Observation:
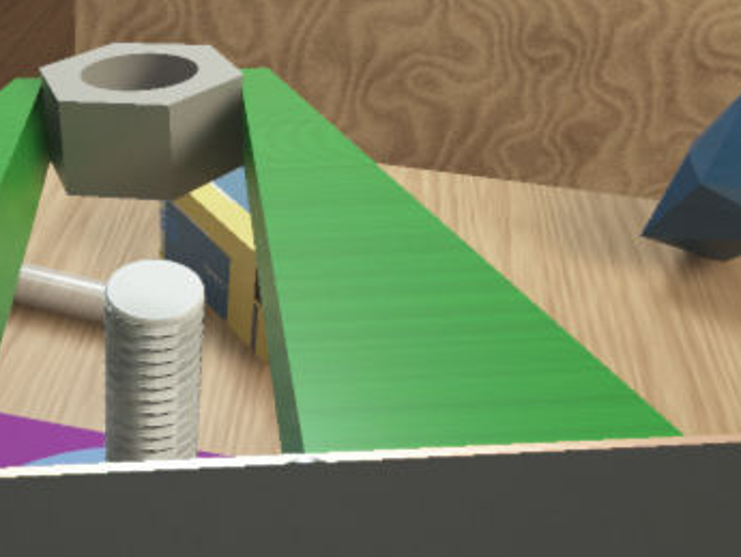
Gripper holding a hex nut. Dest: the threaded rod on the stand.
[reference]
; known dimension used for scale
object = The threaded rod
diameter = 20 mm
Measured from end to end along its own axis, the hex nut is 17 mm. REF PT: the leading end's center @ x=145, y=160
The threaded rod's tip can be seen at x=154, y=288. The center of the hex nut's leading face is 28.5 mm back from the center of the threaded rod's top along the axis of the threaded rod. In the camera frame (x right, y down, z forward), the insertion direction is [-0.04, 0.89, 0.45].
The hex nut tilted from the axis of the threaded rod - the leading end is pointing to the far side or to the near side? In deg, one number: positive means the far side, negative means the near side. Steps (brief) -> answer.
If it were straight, the hex nut would be seen about 58° from end-on
It's seen about 67° from end-on
Its top leans 67 - 58 = 9° to the far side, so its leading end points to the near side
Answer: -9
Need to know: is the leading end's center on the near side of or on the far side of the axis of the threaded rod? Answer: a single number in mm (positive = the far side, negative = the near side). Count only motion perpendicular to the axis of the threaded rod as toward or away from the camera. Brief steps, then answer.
Leading end at x=145, y=160, threaded rod at x=154, y=288
Gap along the axis ≈ 28.5 mm
Pushed straight on, it lands at x=143, y=288
Its miss has a component of 0.0 px to the near side
Scale that way ≈ 3.29 px/mm
Offset = 0.0 / 3.29 = 0.0 mm
Answer: 0.0
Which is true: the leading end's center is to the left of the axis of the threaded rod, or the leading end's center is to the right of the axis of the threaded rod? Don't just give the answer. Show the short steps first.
Leading end at x=145, y=160, threaded rod at x=154, y=288
Gap along the axis ≈ 28.5 mm
Pushed straight on, it lands at x=143, y=288
Its miss has a component of 11.2 px left
Scale that way ≈ 5.22 px/mm
Offset = 11.2 / 5.22 = 2.1 mm
Answer: Left
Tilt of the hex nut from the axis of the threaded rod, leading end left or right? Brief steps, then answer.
Leading end at x=145, y=160
10 mm back along its center line: x=141, y=108
If it were straight, that would be at x=145, y=112
The difference has a component of 4.1 px left
At about 5.69 px/mm, that's 4.1 / 5.69 = 0.7 mm
Its top leans asin(0.7 / 10) = 4° that way, so its leading end points right
Answer: Right
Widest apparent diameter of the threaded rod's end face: 94 px
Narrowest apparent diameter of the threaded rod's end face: 59 px
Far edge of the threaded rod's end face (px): x=154, y=259
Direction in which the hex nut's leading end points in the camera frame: [0.04, 0.95, 0.32]
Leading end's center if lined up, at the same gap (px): x=157, y=161
